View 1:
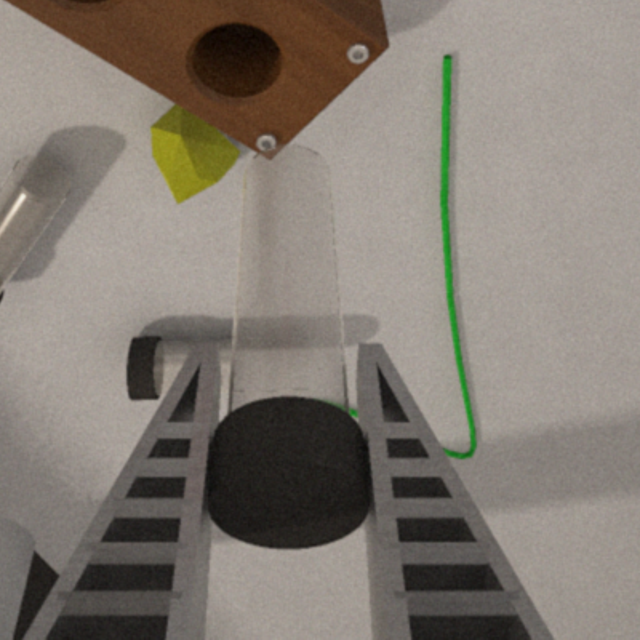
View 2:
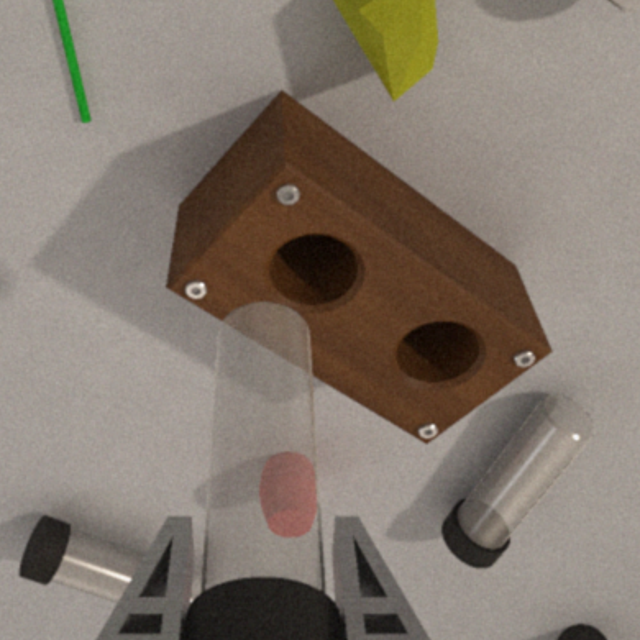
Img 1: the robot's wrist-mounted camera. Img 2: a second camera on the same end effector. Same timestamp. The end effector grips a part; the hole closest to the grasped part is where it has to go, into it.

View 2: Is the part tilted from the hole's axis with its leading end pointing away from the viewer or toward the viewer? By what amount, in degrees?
2 degrees toward

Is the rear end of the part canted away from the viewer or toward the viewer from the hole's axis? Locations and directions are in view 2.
away

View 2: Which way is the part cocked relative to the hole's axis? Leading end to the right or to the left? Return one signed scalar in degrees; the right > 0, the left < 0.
0

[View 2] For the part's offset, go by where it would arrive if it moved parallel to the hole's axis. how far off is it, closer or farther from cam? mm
closer, 9 mm

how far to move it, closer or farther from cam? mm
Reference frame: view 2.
farther, 9 mm
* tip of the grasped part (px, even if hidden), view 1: (287, 176)
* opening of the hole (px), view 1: (237, 65)
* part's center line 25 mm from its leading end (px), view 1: (288, 263)
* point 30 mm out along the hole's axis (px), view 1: (229, 146)
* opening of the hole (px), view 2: (313, 274)
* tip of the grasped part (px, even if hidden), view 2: (263, 333)
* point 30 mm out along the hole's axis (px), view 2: (321, 360)
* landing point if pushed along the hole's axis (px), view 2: (263, 247)
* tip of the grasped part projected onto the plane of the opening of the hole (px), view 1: (287, 92)

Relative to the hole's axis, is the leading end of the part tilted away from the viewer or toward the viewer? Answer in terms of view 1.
away
